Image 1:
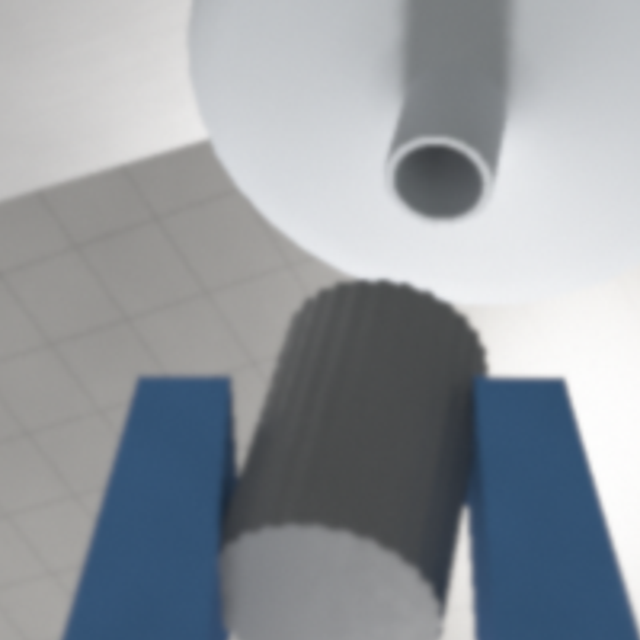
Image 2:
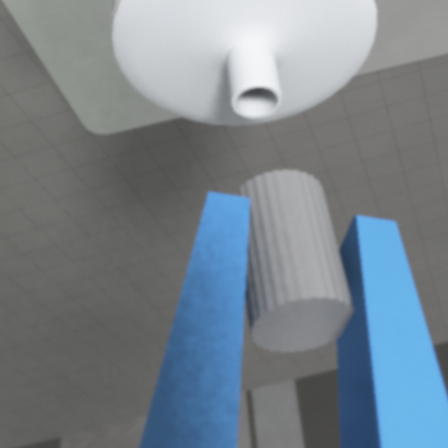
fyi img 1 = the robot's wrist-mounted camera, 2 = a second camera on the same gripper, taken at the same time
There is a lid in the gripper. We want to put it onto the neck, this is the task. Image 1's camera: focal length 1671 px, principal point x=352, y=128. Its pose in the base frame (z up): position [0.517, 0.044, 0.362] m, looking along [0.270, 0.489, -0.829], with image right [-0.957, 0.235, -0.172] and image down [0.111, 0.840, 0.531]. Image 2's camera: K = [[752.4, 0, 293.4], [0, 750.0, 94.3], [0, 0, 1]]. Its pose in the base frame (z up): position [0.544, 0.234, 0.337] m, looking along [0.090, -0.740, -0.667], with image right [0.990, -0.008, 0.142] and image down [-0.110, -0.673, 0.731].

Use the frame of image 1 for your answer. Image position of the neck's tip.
x=438, y=182
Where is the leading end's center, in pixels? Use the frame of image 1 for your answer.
x=386, y=356
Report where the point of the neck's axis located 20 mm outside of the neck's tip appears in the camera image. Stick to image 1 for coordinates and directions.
x=406, y=321
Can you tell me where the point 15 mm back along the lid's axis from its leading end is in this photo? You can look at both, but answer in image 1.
x=350, y=500
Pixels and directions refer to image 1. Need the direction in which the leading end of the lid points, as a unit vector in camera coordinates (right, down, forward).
[0.19, -0.58, 0.79]
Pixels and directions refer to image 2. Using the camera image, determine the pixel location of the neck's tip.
x=256, y=102
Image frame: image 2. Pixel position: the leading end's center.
x=277, y=199
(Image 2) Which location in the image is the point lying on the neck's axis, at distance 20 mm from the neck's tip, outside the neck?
x=269, y=184
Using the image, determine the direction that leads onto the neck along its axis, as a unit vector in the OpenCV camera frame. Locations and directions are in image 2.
[-0.14, -0.73, 0.67]
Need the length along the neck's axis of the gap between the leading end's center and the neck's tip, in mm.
23.8
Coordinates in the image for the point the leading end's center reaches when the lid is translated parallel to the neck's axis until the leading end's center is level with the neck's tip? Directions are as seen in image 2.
x=262, y=100
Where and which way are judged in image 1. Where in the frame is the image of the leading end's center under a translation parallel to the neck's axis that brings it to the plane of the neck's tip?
x=427, y=187
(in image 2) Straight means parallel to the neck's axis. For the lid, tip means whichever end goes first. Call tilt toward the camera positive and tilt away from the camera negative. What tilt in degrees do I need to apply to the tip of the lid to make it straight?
+3°
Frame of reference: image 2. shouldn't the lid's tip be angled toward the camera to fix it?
yes
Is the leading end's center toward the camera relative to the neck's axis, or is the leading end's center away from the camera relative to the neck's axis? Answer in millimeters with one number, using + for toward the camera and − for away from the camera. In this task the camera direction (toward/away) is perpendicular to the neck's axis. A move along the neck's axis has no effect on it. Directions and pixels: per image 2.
0.3
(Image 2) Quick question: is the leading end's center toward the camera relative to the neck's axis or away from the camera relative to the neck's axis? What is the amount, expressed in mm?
0.3 mm toward
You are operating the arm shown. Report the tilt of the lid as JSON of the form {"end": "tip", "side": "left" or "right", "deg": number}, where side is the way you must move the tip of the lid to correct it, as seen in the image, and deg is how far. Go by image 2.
{"end": "tip", "side": "right", "deg": 2}
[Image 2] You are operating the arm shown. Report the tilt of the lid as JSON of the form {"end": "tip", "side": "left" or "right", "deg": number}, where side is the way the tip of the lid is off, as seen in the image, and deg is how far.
{"end": "tip", "side": "left", "deg": 2}
